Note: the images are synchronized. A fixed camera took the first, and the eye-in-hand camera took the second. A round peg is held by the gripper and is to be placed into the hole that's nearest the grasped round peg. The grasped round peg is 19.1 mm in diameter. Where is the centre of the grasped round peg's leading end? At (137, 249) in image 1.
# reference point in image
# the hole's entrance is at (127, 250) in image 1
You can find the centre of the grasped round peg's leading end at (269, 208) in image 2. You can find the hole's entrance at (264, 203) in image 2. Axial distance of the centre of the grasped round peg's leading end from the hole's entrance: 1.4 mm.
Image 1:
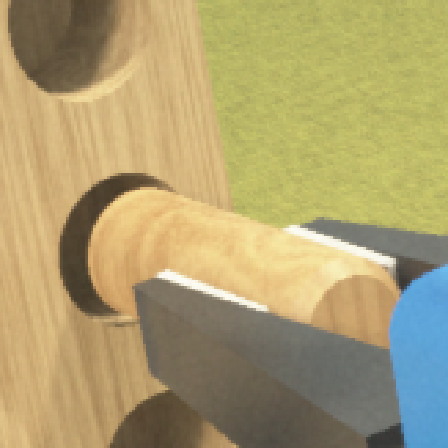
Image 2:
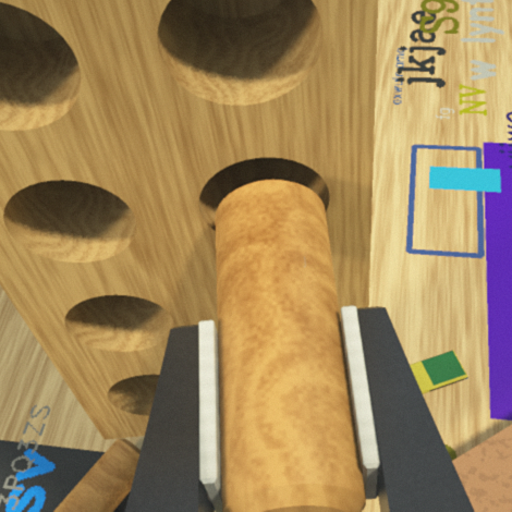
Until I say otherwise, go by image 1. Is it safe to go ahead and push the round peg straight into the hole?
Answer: Yes. It's lined up and straight, so guide it straight in.
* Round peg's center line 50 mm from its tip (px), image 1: (335, 322)
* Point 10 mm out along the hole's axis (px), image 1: (164, 263)
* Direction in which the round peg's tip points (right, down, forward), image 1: [-0.68, -0.30, 0.67]
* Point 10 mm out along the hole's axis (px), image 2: (267, 248)
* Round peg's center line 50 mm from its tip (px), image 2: (292, 491)
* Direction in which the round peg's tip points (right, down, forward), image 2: [-0.06, -0.79, 0.60]
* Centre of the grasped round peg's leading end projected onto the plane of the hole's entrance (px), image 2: (269, 202)
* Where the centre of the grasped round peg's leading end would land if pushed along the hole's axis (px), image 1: (132, 248)
